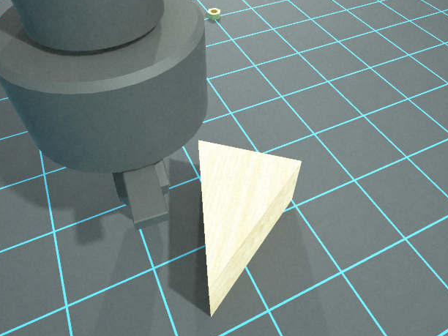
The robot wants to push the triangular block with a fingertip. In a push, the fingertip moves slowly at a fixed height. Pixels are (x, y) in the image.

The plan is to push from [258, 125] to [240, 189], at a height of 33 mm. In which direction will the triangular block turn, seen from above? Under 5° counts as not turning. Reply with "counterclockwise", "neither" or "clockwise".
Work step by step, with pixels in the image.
In the image, it goes mostly down.
The center of mass is at [236, 207]. Projected to the push's height, it's at [237, 195].
The push's line passes through the center of mass.
Pushing down, through the center of mass, slides it with almost no turn.
Answer: neither
